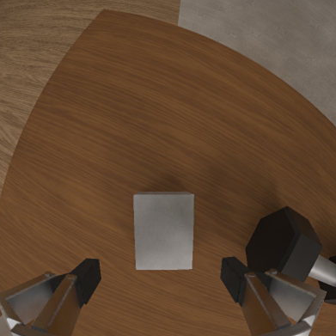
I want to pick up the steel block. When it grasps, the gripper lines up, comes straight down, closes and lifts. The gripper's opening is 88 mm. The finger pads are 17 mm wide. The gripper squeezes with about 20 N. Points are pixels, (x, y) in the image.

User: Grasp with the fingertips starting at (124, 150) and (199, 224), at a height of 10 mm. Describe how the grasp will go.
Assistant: It slips out as the fingers close.
